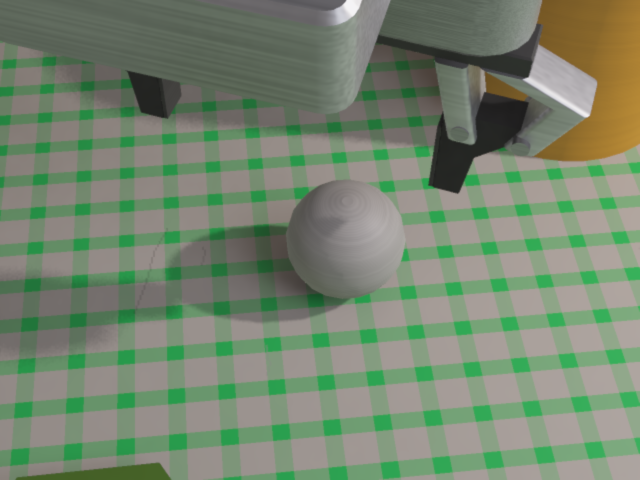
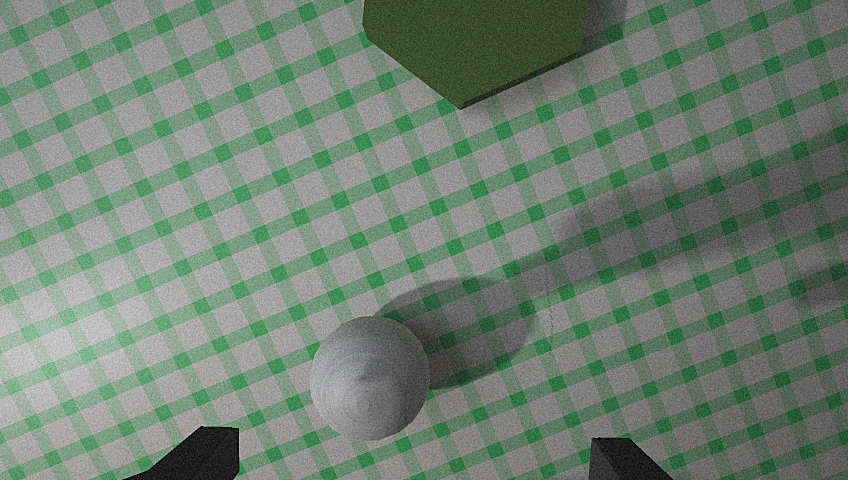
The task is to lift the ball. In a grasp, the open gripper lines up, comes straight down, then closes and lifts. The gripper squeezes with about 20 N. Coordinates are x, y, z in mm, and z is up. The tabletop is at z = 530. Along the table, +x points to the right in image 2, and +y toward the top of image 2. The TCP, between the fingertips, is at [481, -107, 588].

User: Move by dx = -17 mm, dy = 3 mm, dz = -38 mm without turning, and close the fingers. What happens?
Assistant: It's held firmly, and lifts cleanly.
